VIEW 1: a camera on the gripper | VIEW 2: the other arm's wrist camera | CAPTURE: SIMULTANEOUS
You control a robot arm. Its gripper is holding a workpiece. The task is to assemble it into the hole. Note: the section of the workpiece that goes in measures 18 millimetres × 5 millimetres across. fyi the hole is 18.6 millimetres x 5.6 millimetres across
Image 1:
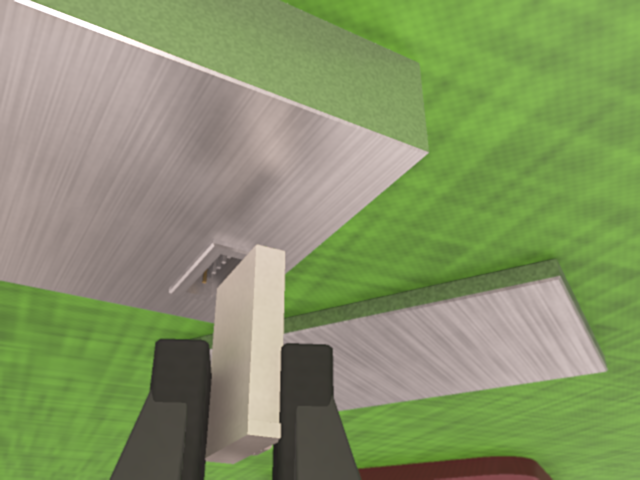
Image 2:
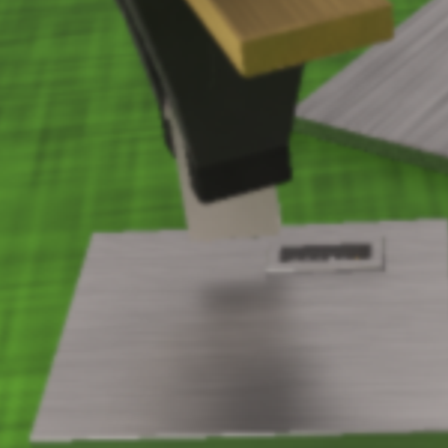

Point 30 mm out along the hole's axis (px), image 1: (203, 433)
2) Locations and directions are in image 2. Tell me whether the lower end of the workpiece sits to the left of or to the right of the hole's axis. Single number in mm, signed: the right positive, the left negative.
-17.5
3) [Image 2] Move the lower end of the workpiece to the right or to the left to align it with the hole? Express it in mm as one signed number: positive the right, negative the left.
17.5
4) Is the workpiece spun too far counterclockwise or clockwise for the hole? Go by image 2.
Counterclockwise
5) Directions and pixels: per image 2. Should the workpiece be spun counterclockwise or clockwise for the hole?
Clockwise
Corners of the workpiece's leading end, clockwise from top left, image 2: (192, 227), (280, 222), (279, 236), (190, 242)
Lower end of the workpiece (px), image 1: (249, 269)
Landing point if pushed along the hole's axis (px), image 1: (251, 237)
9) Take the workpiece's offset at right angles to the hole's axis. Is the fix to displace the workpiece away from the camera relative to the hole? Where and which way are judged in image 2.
No
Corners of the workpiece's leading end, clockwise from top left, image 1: (256, 243), (285, 250), (243, 292), (217, 287)
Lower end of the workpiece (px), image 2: (235, 232)
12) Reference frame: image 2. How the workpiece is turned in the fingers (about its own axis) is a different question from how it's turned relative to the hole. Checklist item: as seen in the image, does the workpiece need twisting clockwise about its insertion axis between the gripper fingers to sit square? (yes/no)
No
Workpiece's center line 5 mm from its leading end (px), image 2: (232, 211)
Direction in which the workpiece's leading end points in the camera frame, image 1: [0.00, -0.87, 0.49]
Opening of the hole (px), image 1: (215, 277)
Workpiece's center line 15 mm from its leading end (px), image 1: (245, 353)
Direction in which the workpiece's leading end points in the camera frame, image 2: [0.10, 0.76, 0.64]
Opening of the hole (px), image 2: (325, 252)
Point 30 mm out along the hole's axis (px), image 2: (313, 121)
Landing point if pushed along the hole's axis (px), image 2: (239, 257)
